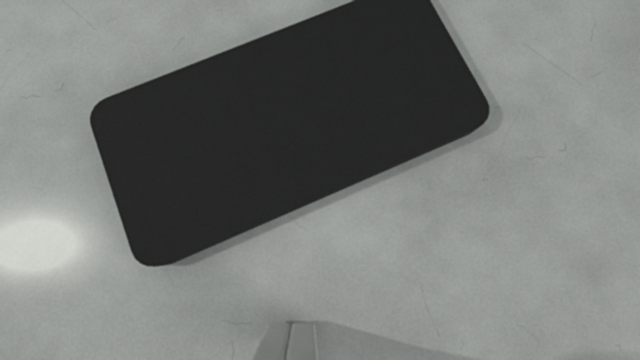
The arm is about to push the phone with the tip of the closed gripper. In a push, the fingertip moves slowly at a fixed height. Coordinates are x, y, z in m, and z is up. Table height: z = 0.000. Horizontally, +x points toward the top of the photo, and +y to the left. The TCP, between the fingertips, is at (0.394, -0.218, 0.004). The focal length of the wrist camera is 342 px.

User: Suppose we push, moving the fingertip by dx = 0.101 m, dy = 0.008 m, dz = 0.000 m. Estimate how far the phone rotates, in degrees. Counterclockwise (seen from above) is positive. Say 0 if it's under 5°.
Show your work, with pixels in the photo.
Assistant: The push goes from (291, 338) to (273, 61).
In the photo, it goes mostly up.
The center of mass is at (290, 116).
The push's line passes left of the center of mass.
Pushing up, left of the center of mass, turns it clockwise.
Answer: -29

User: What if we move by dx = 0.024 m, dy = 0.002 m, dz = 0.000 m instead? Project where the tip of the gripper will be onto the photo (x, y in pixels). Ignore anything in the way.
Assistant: (286, 263)

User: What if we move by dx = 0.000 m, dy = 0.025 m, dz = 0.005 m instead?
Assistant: (212, 342)
